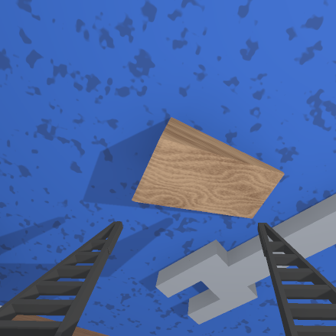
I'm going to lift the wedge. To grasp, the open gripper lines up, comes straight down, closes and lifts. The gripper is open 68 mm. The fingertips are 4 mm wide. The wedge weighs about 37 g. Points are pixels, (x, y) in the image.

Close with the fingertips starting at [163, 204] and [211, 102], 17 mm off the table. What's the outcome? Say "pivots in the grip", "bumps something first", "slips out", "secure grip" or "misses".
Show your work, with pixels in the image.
Way in: clear.
The fingers overlap it by 14 mm from their tips.
Width at the pads: 38 mm
Once gripped, the pads press on it about 5° from head-on.
Weight: about 37 g
Center of mass: [198, 172], 11 mm horizontally from the middle of where it's gripped
The pads can hold that.
Answer: secure grip
